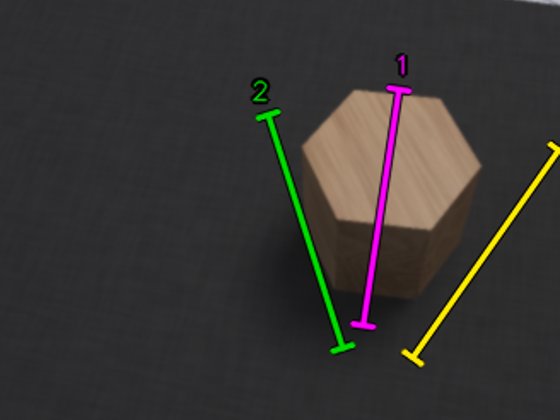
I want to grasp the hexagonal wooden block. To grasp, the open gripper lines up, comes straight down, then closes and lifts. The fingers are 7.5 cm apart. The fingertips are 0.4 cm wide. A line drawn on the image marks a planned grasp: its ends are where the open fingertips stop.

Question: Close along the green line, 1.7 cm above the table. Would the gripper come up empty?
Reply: Yes.
